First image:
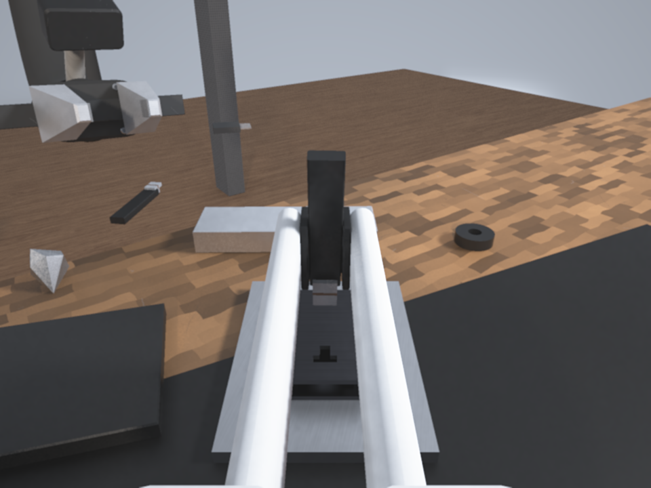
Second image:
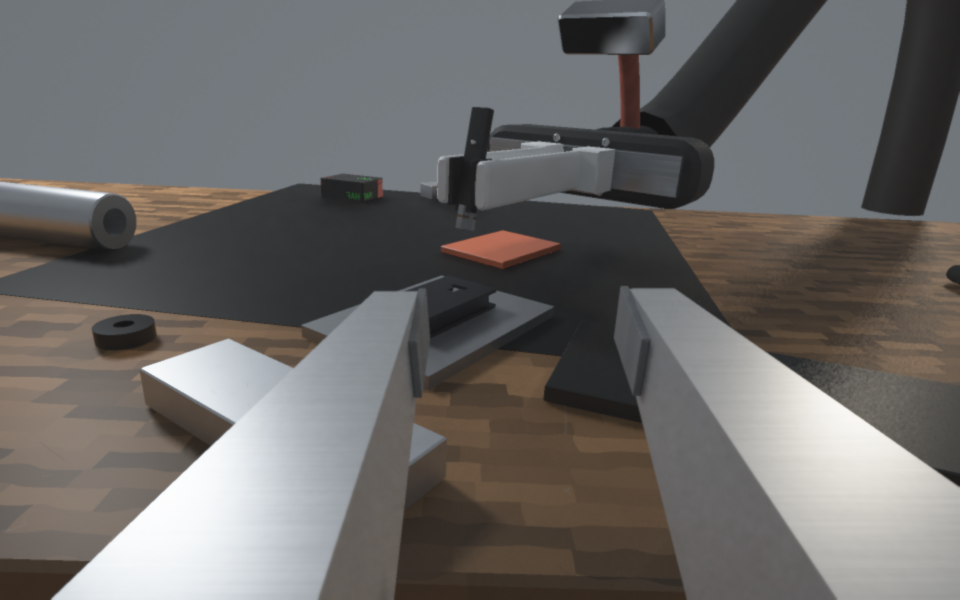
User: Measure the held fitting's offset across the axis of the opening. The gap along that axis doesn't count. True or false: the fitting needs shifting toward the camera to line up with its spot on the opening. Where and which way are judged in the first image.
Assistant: False

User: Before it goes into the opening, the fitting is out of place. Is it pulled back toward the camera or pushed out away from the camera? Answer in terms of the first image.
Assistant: Pulled back

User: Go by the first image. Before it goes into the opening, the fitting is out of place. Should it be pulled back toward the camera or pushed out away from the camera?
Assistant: Pushed out

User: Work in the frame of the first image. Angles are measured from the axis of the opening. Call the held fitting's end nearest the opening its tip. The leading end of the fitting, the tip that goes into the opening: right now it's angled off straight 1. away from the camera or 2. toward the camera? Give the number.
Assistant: 1

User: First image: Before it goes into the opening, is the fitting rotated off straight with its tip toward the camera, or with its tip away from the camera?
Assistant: It's rotated with its tip away from the camera.

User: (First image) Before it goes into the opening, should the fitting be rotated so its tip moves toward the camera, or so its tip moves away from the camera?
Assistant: It should be rotated so its tip moves toward the camera.
